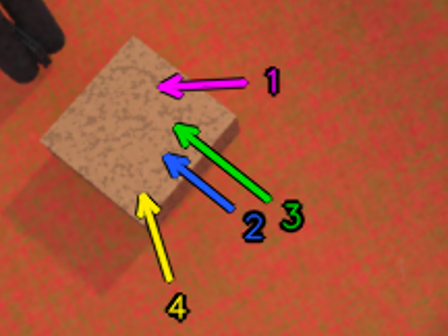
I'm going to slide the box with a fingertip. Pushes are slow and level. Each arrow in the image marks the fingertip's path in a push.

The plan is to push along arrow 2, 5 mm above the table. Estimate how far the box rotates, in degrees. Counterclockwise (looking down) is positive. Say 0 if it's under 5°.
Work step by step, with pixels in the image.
The push goes from (231, 208) to (167, 157).
In the image, it goes mostly left.
The center of mass is at (142, 135). Projected to the push's height, it's at (144, 139).
The push's line passes through the center of mass.
Pushing left, through the center of mass, slides it with almost no turn.
Answer: 0
